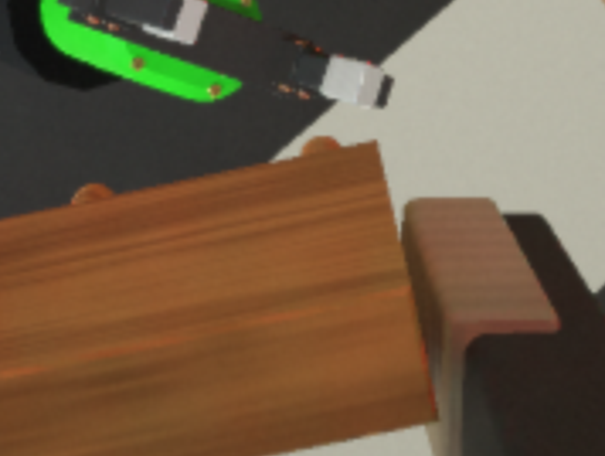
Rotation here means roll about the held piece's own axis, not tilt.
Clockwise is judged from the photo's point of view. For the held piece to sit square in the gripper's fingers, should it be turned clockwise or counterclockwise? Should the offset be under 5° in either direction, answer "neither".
clockwise
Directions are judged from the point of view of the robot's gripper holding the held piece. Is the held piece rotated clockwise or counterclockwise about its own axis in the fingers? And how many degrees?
12.6° counterclockwise
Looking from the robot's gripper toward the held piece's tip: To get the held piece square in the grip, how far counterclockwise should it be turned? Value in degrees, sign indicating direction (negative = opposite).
-12.6
